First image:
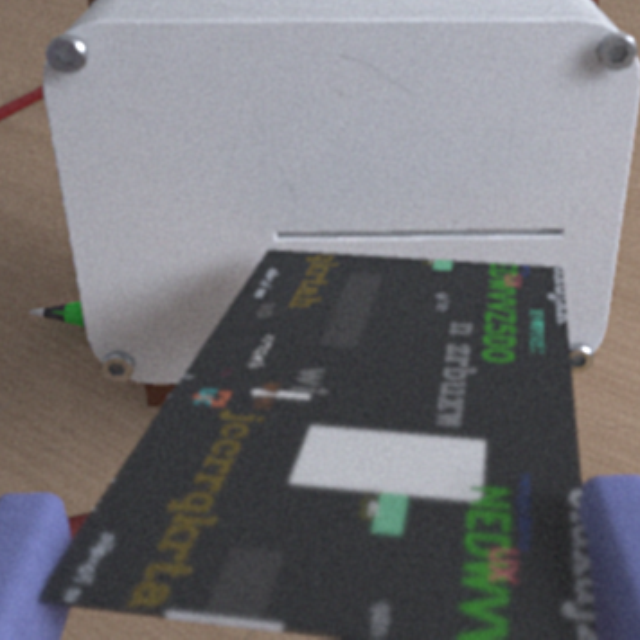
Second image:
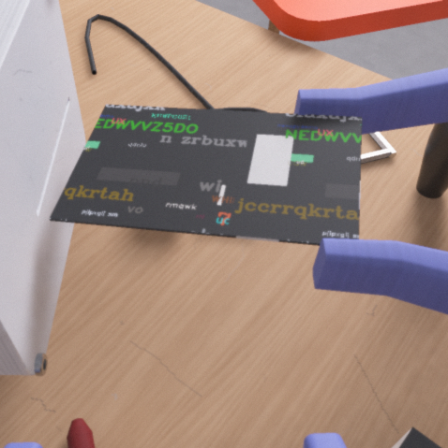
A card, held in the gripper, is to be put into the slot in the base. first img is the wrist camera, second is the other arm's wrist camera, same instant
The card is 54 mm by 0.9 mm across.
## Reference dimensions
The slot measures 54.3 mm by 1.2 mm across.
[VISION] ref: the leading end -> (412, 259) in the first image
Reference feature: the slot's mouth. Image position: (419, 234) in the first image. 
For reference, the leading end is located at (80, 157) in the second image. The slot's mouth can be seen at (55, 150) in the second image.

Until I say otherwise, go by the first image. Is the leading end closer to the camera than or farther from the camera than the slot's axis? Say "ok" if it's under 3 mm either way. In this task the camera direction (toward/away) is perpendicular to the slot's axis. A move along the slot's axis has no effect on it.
ok

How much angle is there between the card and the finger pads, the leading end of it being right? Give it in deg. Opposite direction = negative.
10

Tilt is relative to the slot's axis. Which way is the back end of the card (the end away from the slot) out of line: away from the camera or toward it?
Toward it

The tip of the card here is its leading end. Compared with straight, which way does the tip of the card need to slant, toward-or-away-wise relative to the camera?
Toward the camera
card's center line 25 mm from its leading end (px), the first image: (393, 324)
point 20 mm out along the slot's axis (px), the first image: (428, 292)
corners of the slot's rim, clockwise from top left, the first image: (281, 233), (556, 230), (555, 236), (282, 239)
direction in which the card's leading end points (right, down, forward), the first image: [0.14, -0.35, 0.92]
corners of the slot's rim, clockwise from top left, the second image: (68, 99), (69, 102), (38, 212), (37, 209)
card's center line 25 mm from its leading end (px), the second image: (156, 162)
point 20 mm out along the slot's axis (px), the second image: (118, 152)
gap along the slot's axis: 8.0 mm
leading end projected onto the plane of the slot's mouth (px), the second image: (54, 156)
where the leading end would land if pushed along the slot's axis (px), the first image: (409, 237)
